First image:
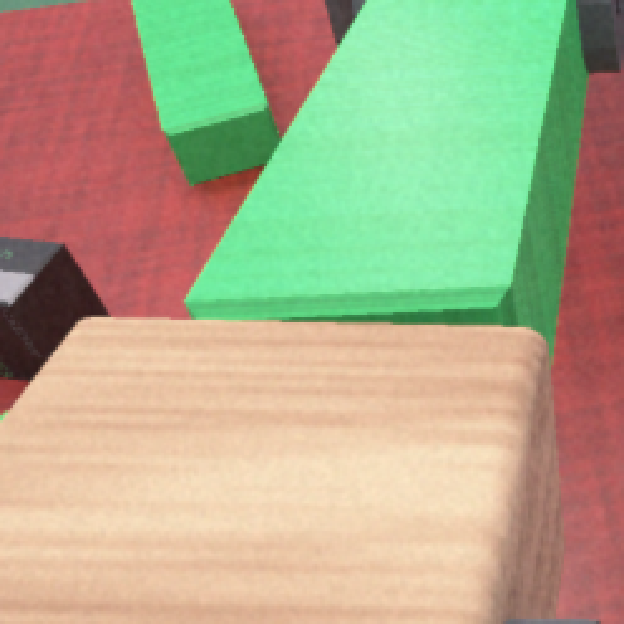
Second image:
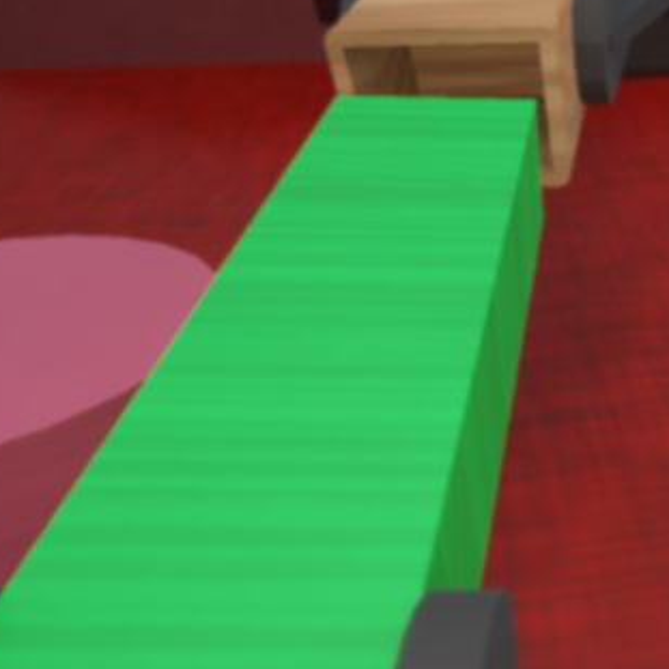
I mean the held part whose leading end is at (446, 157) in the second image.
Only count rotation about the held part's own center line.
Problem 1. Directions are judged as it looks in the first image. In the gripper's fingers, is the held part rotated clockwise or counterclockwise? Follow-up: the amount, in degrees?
0.0°
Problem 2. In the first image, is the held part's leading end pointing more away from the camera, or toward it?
toward
